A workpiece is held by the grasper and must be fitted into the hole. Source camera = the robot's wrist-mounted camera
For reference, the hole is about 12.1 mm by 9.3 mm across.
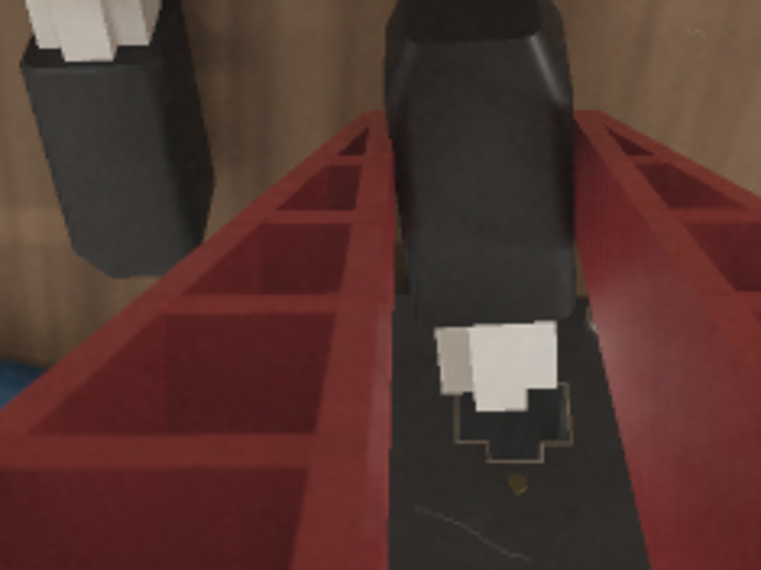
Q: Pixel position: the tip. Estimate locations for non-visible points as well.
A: x=498, y=363

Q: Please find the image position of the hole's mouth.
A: x=512, y=412

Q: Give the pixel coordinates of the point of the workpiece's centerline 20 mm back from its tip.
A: x=488, y=235

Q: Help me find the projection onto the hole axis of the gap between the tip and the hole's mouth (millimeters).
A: 13.1

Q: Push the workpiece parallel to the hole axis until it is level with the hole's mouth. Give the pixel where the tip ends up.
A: x=492, y=440

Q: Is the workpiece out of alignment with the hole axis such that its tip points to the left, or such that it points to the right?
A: right

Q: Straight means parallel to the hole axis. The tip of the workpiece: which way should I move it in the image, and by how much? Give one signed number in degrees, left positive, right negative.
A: 5°

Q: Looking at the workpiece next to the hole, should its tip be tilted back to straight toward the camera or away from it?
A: Its tip should be tilted back toward the camera.

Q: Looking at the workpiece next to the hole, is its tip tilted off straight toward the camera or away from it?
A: Its tip is tilted off away from the camera.

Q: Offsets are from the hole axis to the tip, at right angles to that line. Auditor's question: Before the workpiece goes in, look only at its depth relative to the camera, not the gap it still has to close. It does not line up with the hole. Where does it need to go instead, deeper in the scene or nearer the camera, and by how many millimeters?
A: Deeper in the scene, 3.7 mm

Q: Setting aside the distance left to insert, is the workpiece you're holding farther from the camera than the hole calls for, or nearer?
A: Nearer
